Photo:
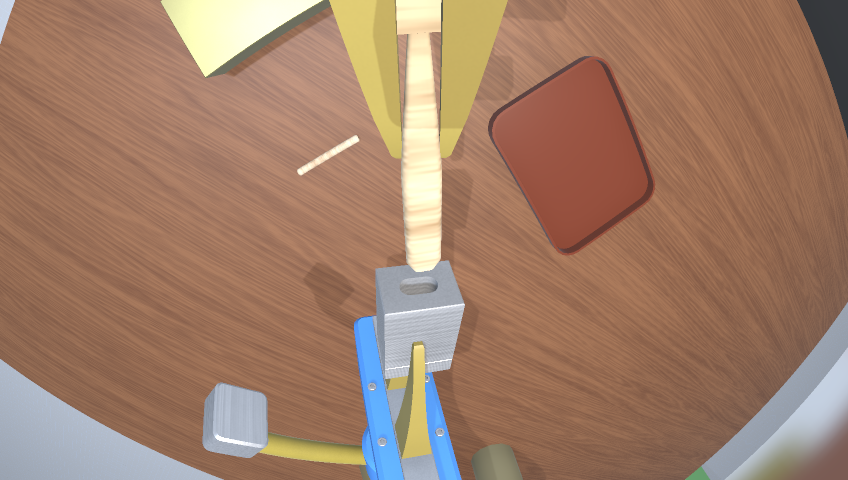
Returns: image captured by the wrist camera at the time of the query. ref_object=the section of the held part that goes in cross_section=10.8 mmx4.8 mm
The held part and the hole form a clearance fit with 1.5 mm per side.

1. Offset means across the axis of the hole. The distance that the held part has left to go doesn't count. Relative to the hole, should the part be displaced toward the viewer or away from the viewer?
Away from the viewer
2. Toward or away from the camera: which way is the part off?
Toward the camera
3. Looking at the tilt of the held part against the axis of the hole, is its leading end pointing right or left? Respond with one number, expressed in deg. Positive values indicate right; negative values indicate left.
4.8
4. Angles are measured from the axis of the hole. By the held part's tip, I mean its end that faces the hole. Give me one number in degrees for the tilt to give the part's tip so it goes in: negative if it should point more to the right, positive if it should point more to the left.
+4.8°
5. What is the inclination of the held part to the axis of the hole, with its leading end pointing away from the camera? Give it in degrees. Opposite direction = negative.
-0.1
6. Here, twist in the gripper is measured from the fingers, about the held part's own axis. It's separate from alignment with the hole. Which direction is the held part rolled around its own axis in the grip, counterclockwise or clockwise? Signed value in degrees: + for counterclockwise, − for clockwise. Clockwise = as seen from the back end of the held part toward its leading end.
11.9
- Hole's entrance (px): (418, 285)
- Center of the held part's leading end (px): (423, 267)
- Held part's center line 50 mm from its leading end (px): (420, 121)
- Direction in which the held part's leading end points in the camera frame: [0.02, 0.74, 0.67]
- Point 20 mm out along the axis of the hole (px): (422, 243)
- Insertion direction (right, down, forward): [-0.07, 0.73, 0.68]
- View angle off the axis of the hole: 41.1 degrees
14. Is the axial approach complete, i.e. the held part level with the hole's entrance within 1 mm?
No
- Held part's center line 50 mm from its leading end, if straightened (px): (438, 122)
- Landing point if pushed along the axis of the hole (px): (420, 297)
